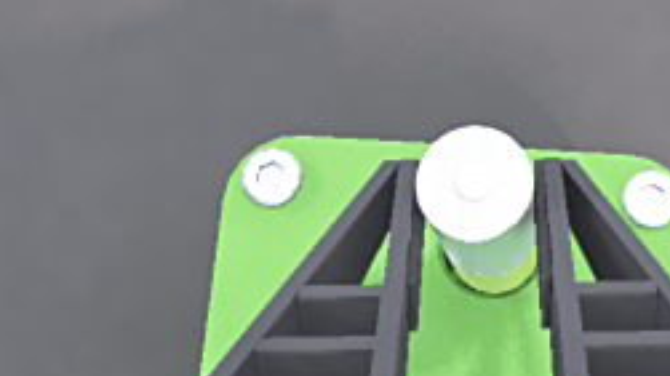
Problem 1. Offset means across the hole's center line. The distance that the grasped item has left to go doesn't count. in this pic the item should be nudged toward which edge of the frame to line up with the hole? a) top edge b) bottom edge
a
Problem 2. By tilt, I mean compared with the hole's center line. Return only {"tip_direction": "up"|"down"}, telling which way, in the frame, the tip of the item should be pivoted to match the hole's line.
{"tip_direction": "down"}
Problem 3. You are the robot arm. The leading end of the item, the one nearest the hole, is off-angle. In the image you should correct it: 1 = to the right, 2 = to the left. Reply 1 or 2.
2
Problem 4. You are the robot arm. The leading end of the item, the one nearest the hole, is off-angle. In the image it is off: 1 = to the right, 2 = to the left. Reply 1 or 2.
1
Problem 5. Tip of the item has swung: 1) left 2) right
2
